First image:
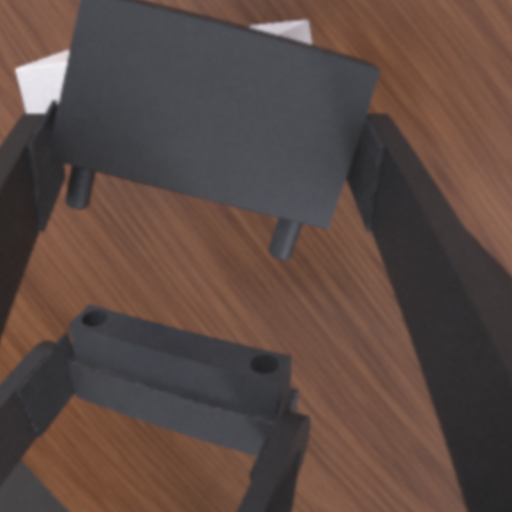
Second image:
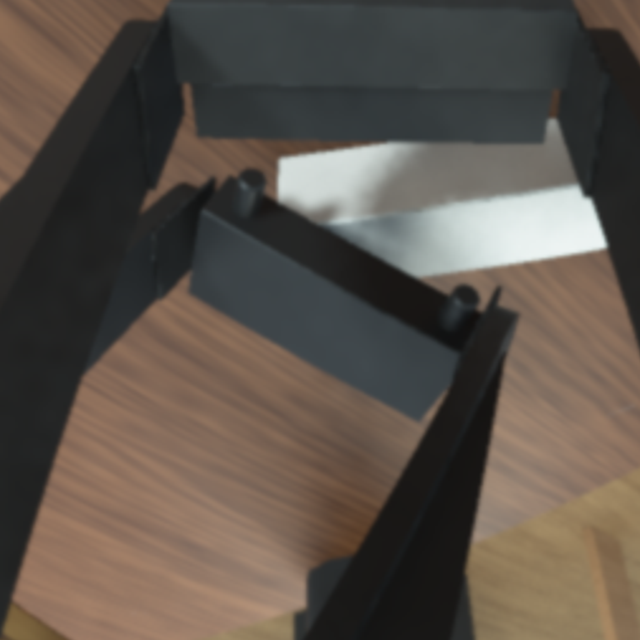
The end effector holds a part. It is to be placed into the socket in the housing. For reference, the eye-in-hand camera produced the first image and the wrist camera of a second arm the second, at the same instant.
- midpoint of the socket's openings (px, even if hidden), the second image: [370, 123]
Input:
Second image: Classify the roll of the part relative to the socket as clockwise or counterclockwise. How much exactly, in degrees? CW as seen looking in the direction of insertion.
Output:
counterclockwise, 23.3°
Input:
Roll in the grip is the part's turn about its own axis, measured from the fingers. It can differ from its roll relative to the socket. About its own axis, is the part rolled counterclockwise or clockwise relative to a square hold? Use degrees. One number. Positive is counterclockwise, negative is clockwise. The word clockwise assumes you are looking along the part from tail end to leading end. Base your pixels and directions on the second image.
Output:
-1.2
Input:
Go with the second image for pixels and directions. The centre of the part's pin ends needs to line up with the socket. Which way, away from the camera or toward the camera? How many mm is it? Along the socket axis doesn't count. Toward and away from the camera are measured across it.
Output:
toward, 3 mm
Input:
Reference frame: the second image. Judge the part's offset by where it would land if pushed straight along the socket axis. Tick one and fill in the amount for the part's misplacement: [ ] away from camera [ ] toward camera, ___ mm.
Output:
Away from camera, 3 mm
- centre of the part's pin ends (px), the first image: [178, 231]
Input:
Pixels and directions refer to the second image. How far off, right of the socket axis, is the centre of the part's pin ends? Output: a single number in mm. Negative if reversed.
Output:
-2
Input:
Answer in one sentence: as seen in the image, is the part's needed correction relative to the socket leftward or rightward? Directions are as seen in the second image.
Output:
Its needed correction is rightward.
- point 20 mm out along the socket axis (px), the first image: [167, 267]
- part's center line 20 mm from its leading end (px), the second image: [335, 290]
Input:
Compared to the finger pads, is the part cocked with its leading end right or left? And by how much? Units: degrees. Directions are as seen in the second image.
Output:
right, 14.5°
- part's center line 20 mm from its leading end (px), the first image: [202, 141]
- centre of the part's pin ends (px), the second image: [358, 236]
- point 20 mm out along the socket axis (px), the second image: [369, 216]
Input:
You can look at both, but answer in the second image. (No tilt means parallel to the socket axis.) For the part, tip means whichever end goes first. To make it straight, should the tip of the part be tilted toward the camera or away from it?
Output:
The tip should be tilted 12.3° away from the camera.
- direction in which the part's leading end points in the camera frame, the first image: [-0.25, 0.93, 0.28]
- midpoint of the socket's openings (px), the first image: [174, 341]
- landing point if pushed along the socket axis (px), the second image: [359, 111]
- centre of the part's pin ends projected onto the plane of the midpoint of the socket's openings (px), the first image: [186, 335]
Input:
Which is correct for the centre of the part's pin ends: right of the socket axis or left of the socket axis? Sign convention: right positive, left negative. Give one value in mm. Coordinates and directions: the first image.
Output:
3
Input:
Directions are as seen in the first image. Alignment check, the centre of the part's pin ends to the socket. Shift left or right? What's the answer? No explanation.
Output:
left
